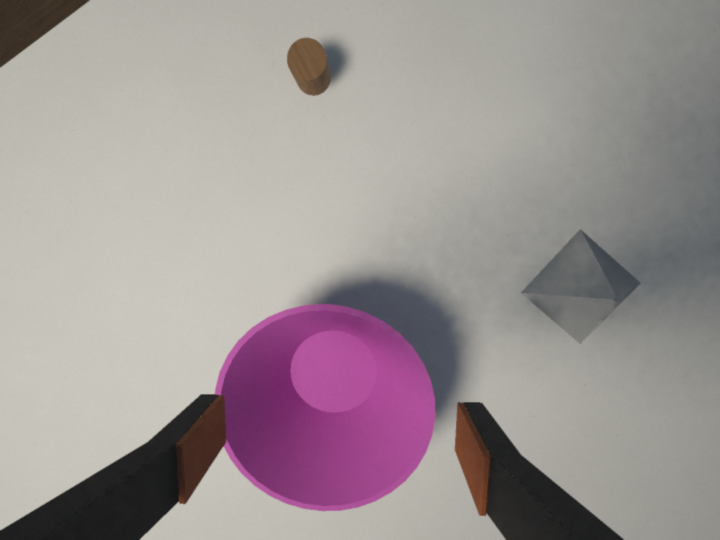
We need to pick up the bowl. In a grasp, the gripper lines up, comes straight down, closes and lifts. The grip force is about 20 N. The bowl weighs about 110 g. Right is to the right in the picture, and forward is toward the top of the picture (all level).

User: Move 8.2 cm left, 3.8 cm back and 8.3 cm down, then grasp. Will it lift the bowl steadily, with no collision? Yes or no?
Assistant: No

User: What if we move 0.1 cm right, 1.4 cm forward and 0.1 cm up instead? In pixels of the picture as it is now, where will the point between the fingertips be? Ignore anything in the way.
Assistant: (340, 390)

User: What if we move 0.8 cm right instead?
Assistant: (360, 422)
